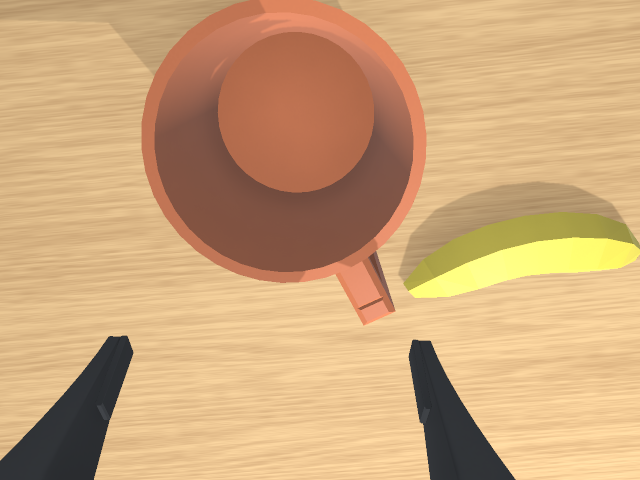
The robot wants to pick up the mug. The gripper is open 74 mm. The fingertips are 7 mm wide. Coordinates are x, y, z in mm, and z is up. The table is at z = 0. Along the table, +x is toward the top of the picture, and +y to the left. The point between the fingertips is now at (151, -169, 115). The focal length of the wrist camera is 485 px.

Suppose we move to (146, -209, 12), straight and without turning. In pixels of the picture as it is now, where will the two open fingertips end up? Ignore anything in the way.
(297, 230) and (454, 233)

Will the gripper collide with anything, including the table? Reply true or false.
true

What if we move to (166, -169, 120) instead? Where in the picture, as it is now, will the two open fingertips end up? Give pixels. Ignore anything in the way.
(116, 301) and (417, 305)

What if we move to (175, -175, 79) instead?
(181, 214) and (413, 218)

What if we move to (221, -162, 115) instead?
(53, 59) and (399, 67)

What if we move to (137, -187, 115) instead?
(204, 387) and (471, 390)

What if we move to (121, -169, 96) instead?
(164, 390) and (393, 393)

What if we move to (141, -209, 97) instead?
(288, 340) and (527, 343)

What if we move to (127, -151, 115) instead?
(77, 417) and (340, 419)

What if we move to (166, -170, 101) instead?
(146, 267) and (408, 271)
